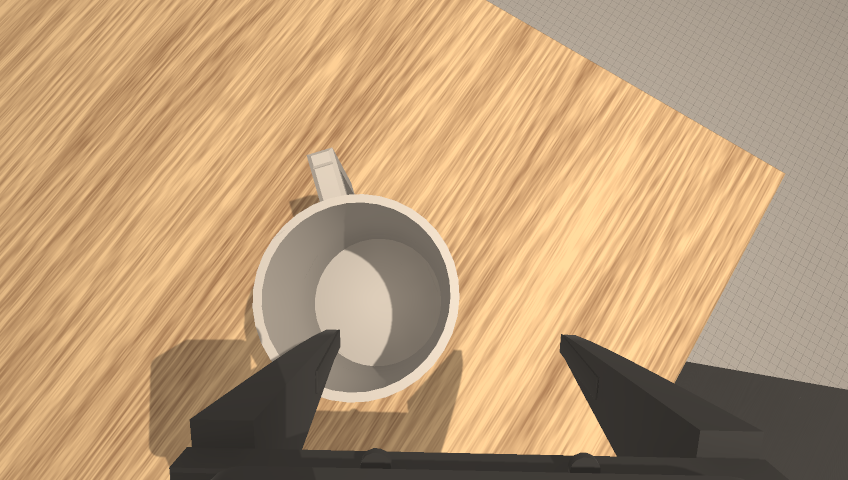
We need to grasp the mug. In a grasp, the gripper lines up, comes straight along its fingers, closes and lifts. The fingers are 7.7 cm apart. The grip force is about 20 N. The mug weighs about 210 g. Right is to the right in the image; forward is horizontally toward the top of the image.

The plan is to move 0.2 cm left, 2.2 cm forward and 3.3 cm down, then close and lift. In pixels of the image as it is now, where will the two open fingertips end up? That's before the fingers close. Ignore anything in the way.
[351, 283] and [526, 287]

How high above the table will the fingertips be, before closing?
6.3 cm

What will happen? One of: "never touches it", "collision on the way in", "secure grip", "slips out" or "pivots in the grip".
secure grip
